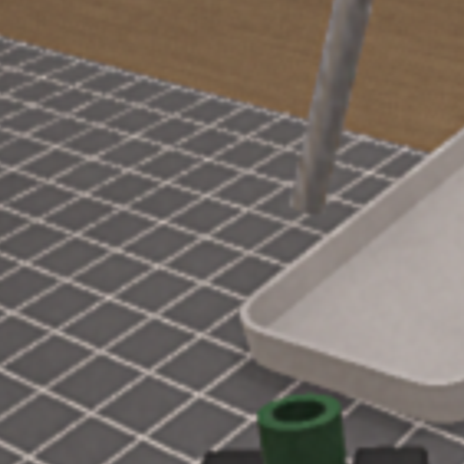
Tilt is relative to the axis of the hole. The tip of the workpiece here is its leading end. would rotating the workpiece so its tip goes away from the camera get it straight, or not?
no
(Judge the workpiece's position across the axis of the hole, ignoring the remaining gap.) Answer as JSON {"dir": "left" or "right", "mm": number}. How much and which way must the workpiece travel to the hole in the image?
{"dir": "left", "mm": 4.4}
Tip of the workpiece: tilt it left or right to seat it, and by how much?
Right by 18°
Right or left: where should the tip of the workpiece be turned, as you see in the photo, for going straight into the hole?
right
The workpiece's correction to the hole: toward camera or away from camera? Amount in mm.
Toward camera, 4.3 mm.
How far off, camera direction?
4.3 mm too far from the camera.
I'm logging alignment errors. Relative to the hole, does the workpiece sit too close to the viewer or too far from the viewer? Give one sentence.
It sits too far from the viewer.
